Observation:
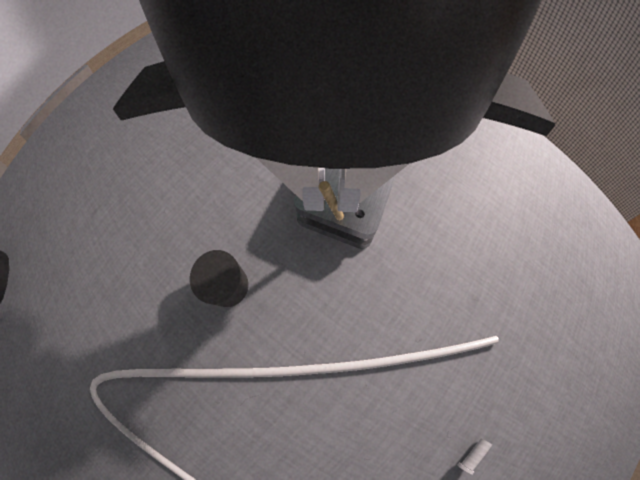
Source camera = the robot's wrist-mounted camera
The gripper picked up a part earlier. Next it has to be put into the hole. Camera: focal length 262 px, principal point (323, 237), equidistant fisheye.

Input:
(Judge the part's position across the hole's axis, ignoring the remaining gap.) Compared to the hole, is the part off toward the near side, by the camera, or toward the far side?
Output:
Toward the near side, 6 mm.
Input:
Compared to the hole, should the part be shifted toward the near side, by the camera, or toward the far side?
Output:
Toward the far side, 6 mm.
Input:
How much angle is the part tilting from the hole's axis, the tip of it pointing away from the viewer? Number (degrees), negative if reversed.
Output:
16
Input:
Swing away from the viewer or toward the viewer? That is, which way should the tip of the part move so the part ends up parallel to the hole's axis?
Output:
Toward
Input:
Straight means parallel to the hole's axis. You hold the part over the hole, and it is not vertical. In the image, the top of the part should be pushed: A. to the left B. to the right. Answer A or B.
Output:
B
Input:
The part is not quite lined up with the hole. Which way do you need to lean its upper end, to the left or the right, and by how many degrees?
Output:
To the right, 7°
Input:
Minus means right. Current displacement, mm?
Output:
11 mm
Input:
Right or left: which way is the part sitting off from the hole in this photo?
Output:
left
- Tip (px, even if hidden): (339, 216)
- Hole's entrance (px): (359, 213)
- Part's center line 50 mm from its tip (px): (324, 186)
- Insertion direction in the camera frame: [0.00, 0.39, 0.92]
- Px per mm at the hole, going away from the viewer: 1.5
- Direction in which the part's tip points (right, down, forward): [0.17, 0.15, 0.97]
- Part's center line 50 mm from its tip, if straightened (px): (347, 158)
